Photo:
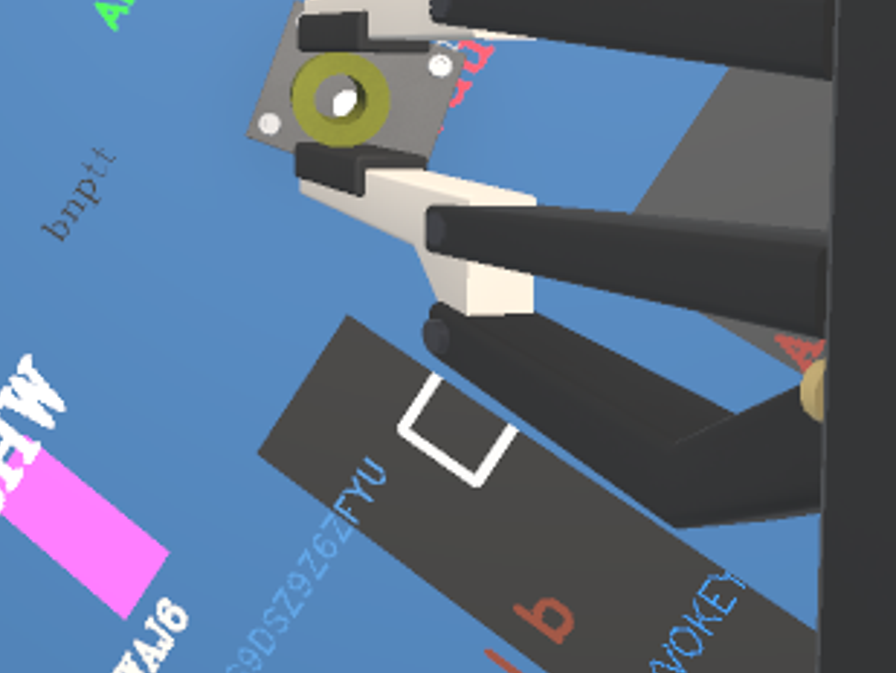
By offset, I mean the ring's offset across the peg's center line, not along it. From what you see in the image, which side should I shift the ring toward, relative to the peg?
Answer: The right
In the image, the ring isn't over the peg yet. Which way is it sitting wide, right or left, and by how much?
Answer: Left, 1.7 mm
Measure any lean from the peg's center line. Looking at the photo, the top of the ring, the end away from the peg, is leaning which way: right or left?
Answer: right
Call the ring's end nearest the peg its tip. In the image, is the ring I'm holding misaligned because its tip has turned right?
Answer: No
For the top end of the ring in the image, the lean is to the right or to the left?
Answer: right
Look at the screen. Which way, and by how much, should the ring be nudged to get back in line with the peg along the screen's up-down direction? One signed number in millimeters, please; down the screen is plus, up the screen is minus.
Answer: -1.3 mm
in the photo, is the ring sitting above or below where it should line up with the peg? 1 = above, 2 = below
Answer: 2
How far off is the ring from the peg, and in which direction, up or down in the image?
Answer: 1.3 mm down
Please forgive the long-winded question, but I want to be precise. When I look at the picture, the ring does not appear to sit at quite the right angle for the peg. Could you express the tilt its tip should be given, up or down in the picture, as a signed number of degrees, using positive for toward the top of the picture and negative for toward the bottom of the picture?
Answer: -8°
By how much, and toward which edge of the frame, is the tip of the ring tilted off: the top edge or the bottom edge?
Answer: 8° toward the top edge
